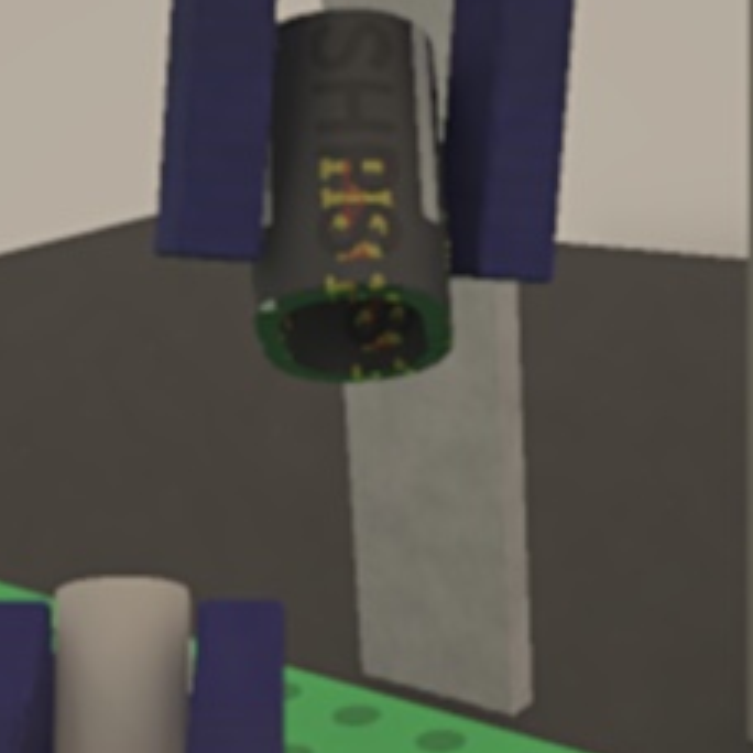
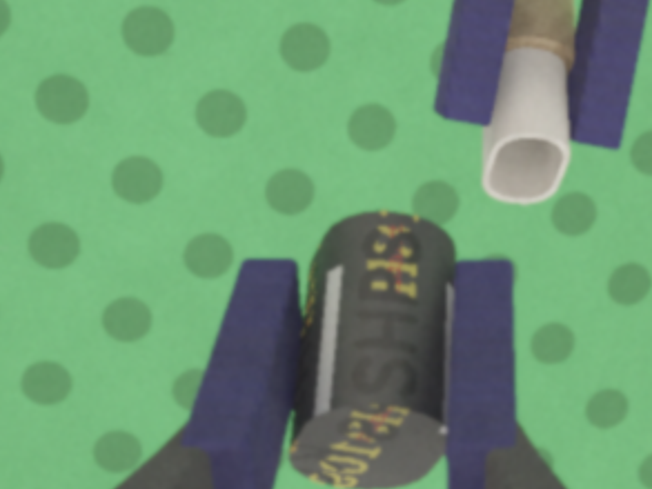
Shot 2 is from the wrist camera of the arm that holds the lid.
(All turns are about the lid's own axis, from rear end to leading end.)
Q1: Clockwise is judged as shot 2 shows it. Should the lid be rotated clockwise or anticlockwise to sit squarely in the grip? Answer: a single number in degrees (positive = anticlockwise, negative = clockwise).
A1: 21
